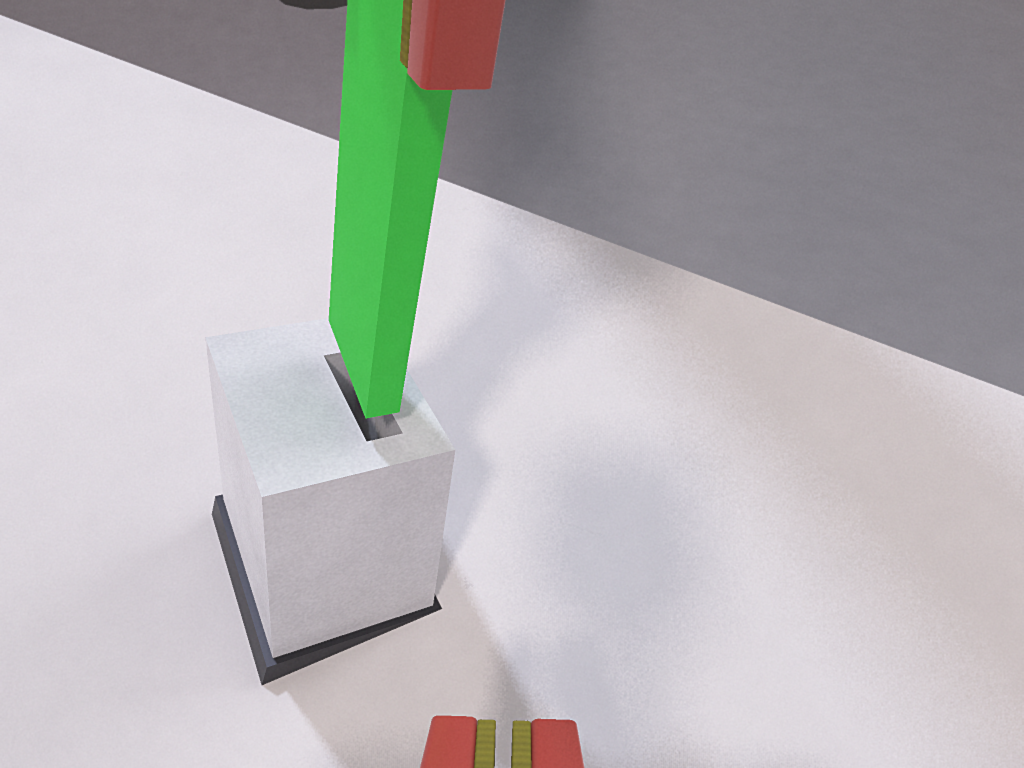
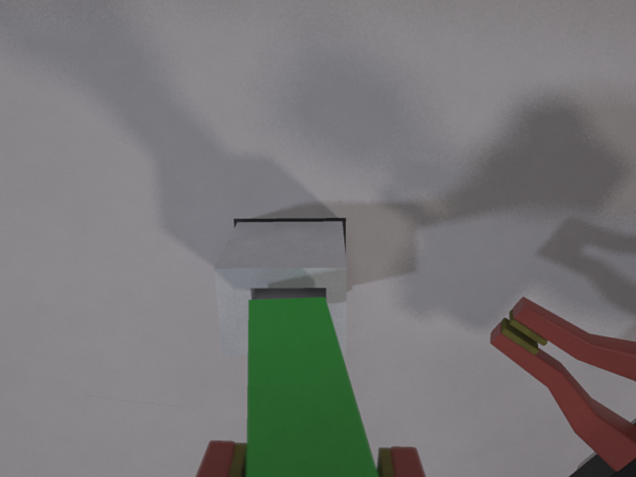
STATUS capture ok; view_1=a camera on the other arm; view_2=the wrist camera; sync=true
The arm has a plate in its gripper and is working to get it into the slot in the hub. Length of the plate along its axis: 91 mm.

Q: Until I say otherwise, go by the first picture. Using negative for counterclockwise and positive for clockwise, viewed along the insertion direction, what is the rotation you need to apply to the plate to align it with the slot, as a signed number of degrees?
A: -2°
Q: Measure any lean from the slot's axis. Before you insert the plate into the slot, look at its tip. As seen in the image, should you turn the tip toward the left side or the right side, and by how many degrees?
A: The right side, 3 degrees
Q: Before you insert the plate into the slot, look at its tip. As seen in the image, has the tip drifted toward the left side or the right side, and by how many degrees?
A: The left side, 3 degrees
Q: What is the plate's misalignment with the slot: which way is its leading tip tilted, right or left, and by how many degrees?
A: Left, 3 degrees
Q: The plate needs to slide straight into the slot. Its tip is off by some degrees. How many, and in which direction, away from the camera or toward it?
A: 8 degrees, away from the camera.
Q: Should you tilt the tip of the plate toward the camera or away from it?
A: toward
